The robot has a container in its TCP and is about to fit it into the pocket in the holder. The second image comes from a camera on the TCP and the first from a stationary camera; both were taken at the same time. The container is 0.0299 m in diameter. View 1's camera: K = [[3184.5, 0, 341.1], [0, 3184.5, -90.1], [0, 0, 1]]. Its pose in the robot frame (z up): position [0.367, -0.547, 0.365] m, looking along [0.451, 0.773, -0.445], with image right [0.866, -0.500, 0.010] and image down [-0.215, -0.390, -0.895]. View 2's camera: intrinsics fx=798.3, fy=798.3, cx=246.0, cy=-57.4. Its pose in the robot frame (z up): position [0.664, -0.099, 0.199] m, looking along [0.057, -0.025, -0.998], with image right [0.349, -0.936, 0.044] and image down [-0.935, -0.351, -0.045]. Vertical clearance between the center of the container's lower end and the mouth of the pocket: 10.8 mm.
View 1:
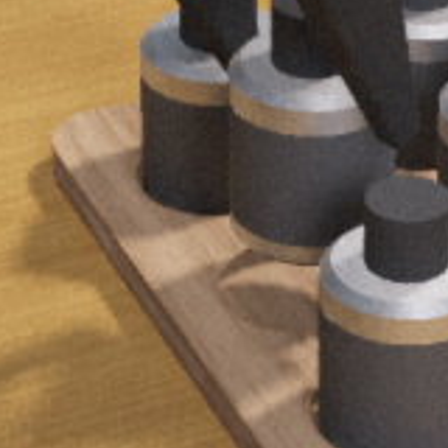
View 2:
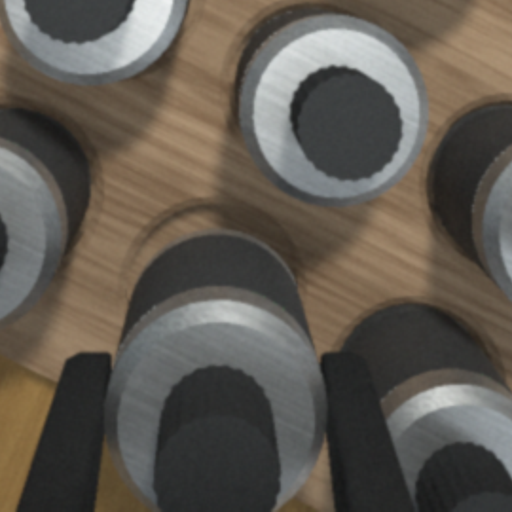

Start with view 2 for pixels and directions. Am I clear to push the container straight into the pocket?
Yes. It's lined up and straight, so slide it straight in.
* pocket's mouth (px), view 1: [306, 278]
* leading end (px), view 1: [311, 227]
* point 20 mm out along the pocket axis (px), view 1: [306, 185]
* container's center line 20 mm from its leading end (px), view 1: [312, 132]
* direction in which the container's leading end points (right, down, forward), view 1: [-0.01, 0.90, 0.45]
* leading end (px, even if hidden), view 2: [215, 311]
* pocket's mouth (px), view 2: [212, 292]
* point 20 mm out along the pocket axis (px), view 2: [212, 340]
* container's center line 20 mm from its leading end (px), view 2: [216, 367]
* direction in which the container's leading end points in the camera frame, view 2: [-0.04, 0.04, 1.00]
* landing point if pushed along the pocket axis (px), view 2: [215, 287]
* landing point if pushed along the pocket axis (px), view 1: [311, 277]
